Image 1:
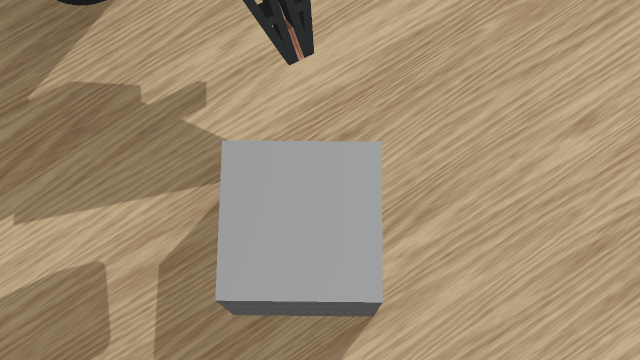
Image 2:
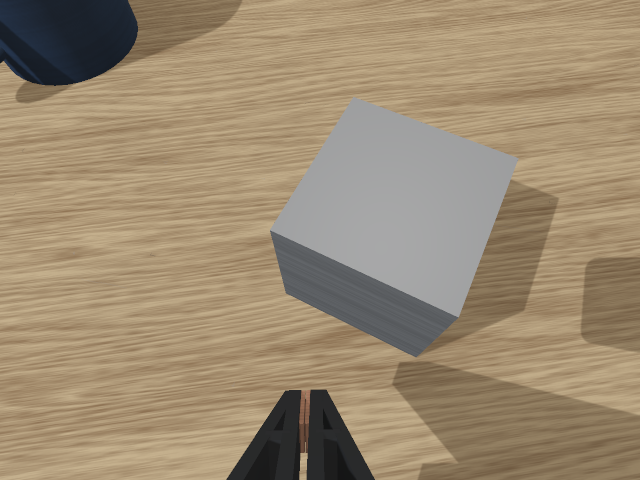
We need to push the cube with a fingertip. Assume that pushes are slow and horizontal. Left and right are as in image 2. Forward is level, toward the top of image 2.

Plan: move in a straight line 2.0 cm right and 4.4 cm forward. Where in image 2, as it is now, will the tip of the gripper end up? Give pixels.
[372, 252]

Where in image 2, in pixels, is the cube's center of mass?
[386, 234]

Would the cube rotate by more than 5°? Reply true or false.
false

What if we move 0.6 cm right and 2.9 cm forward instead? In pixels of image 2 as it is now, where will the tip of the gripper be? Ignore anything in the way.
[327, 300]
